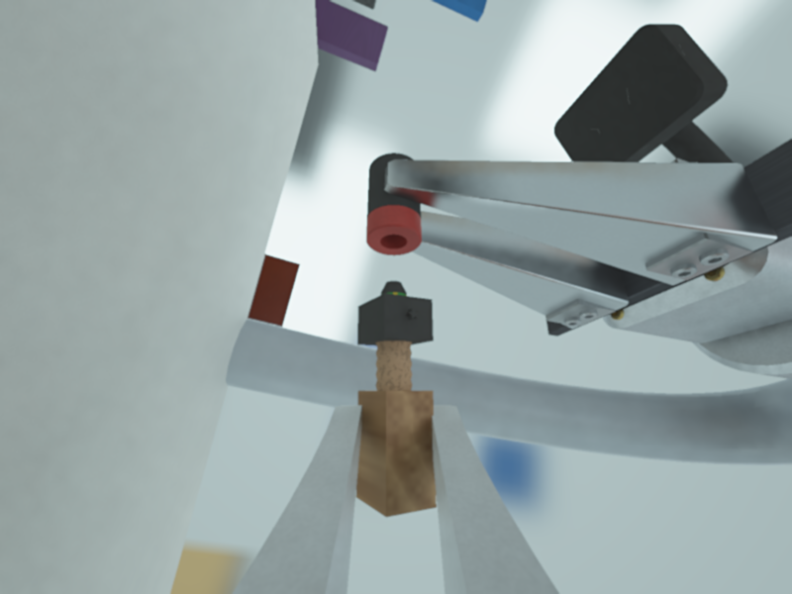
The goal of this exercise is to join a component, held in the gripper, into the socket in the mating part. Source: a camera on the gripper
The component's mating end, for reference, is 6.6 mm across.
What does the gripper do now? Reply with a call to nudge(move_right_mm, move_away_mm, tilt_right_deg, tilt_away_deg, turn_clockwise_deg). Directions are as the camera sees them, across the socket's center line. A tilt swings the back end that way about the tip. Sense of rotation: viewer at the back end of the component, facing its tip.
nudge(0.0, -0.1, 0, -10, 0)
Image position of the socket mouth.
(393, 242)
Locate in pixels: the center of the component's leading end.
(393, 282)
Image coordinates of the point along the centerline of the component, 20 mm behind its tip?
(393, 363)
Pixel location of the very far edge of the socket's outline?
(393, 249)
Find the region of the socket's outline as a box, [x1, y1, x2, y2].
[380, 234, 407, 249]
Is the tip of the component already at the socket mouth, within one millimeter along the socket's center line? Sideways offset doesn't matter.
no
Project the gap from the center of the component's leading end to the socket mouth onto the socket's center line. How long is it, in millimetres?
11.9 mm
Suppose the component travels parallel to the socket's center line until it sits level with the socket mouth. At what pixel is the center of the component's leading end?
(393, 242)
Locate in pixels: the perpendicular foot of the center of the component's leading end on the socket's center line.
(393, 282)
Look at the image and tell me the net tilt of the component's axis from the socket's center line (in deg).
10
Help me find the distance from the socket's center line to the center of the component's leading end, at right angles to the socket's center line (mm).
0.1
